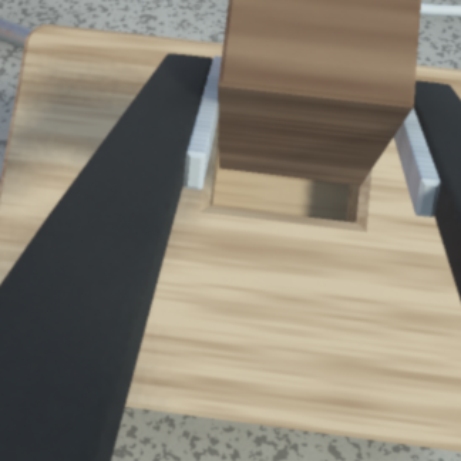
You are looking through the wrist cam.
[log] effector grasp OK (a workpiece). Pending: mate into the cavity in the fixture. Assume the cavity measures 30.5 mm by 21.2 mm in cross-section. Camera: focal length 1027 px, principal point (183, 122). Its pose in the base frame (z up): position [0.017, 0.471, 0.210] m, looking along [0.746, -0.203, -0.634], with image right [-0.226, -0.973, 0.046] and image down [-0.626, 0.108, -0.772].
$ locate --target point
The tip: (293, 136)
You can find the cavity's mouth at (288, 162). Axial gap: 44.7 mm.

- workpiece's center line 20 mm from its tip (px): (303, 103)
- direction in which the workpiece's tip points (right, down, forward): [0.04, 0.25, 0.97]
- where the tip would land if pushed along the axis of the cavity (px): (279, 188)

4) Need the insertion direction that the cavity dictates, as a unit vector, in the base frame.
[0.55, -0.20, -0.81]

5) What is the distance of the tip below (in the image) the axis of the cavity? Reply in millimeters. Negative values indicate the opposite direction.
5.6

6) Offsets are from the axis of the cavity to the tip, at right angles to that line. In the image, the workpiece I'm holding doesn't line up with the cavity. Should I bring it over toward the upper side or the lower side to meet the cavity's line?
upper

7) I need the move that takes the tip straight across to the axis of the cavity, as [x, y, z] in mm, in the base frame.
[3.9, -2.8, 3.4]

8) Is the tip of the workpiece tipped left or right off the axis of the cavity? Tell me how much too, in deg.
0°

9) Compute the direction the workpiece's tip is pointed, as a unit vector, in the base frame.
[0.55, -0.20, -0.81]
